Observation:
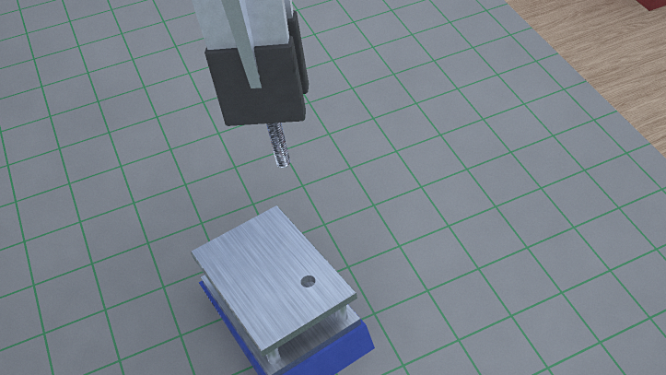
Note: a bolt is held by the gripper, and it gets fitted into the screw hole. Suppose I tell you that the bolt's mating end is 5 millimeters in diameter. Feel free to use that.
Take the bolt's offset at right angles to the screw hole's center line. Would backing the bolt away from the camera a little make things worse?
Yes
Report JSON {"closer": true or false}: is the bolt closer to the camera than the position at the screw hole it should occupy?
{"closer": false}
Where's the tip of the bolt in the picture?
[283, 163]
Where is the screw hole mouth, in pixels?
[308, 281]
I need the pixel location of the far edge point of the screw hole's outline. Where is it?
[306, 275]
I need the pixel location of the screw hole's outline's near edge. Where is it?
[309, 287]
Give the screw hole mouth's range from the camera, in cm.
27.7 cm
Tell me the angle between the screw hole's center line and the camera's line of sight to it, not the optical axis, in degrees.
39 degrees
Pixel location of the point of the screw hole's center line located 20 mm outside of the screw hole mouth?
[300, 248]
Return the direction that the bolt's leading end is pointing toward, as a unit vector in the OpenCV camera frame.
[0.13, 0.73, 0.67]
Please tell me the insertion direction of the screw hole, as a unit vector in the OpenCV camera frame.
[0.11, 0.71, 0.70]
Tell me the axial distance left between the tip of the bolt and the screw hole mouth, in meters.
0.061 m
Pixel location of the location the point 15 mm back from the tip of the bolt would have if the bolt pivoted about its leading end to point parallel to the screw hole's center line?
[276, 129]
